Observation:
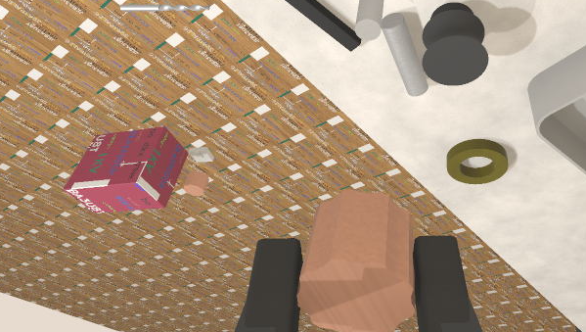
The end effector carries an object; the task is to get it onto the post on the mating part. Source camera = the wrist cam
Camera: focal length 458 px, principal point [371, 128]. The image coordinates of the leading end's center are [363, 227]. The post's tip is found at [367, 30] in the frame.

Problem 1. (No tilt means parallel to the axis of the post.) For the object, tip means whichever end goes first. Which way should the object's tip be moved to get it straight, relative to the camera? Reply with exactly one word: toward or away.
toward
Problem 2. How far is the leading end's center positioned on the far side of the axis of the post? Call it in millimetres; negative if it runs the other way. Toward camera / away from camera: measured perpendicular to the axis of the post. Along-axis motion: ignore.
-1.3
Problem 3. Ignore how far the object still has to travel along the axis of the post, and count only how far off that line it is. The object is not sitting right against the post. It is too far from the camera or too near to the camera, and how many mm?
Too near to the camera, by 1.3 mm.
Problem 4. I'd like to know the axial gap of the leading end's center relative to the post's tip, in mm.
69.6 mm
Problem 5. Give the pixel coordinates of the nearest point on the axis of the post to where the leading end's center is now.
[342, 228]
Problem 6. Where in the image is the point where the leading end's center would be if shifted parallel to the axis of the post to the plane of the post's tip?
[382, 28]
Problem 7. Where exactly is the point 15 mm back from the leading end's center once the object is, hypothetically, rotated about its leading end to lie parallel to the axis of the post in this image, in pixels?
[356, 297]
